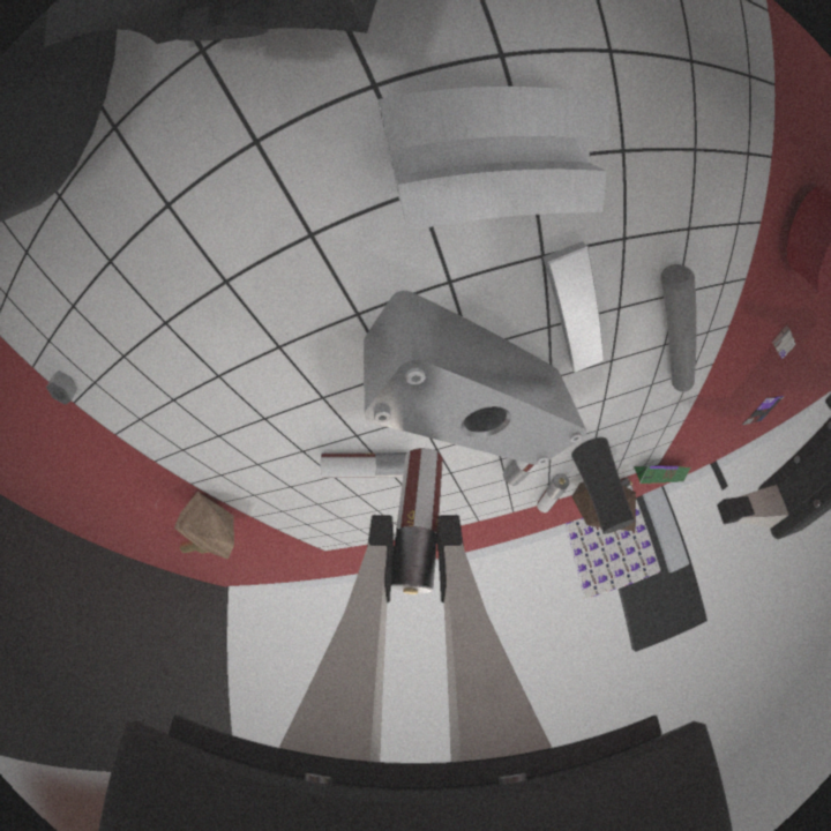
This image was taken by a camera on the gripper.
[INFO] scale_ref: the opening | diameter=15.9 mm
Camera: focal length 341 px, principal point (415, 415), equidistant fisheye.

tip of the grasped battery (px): (424, 457)
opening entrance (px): (486, 422)
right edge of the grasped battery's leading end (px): (442, 456)
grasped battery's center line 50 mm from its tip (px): (410, 589)
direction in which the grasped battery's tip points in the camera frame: [0.10, -0.78, 0.62]
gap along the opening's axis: 2.1 mm
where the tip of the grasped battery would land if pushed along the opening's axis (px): (423, 452)
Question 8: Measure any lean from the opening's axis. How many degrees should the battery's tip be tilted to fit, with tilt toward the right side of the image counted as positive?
-11°
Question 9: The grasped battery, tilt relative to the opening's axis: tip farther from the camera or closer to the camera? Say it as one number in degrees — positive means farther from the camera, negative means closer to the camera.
4
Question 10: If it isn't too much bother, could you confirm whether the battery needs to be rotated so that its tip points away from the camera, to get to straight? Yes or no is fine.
No
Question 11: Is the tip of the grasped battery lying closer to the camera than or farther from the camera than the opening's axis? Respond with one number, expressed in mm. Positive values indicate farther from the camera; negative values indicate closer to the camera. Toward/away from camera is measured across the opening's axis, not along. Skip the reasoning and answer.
11.4
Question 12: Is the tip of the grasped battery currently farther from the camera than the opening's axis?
yes
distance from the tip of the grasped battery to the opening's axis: 27.4 mm
